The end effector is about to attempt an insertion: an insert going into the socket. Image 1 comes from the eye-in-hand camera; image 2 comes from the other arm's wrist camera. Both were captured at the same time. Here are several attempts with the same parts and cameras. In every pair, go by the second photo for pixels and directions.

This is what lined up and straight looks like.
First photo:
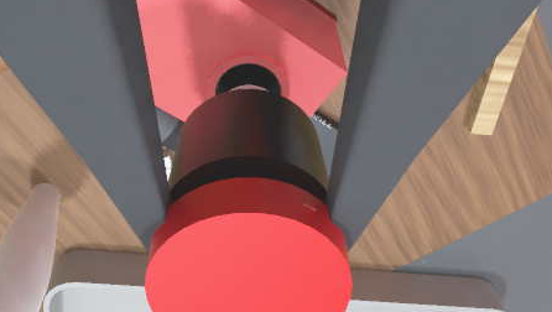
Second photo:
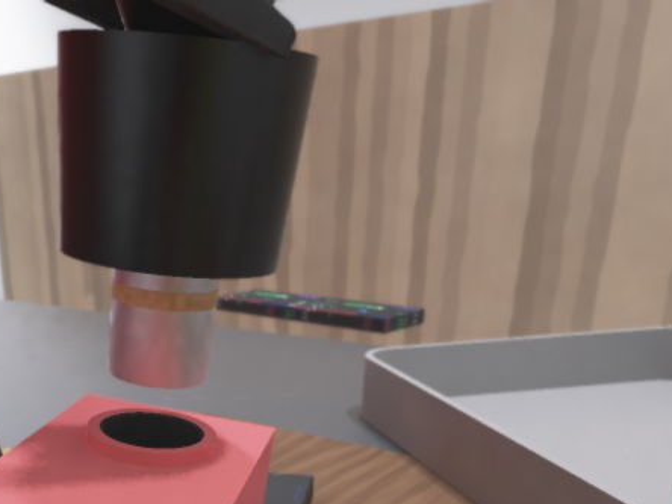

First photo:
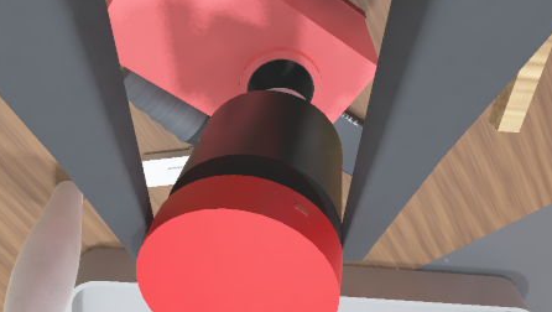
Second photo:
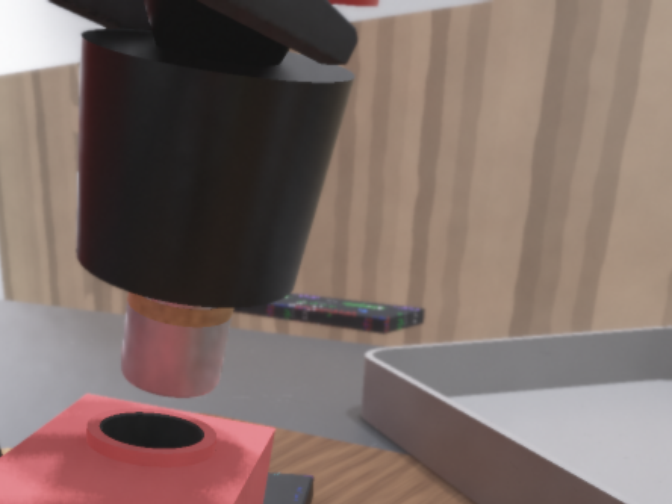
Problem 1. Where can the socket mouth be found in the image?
(152, 429)

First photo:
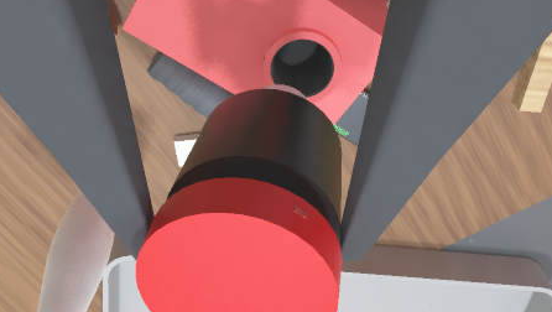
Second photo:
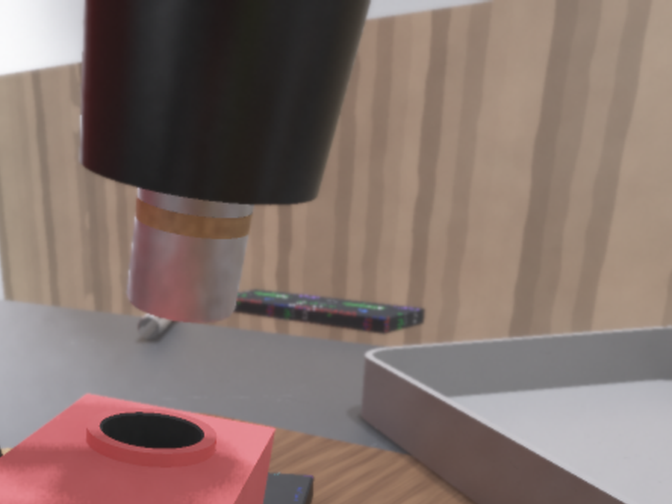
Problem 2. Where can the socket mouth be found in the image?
(152, 429)

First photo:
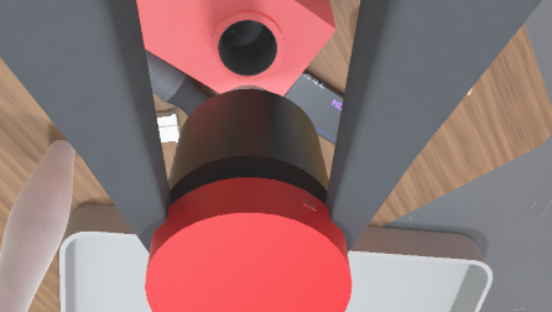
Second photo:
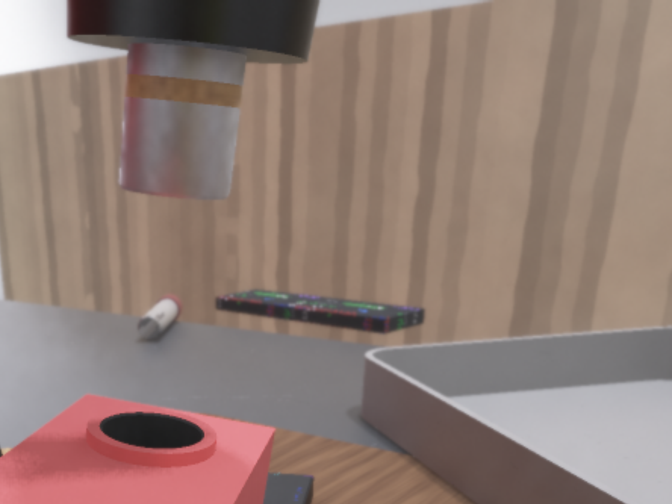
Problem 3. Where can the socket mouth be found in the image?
(152, 429)
